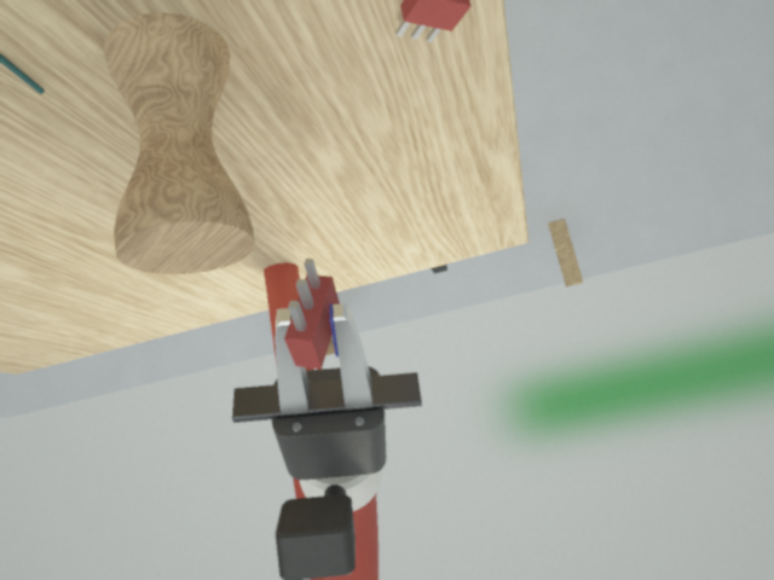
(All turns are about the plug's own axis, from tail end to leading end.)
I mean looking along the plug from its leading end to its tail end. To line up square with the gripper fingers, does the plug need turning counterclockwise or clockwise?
Counterclockwise
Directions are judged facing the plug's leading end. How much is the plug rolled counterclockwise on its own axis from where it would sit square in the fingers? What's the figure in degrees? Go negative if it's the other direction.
-17
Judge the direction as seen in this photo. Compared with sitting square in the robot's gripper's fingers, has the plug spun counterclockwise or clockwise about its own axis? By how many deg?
Clockwise, 17°
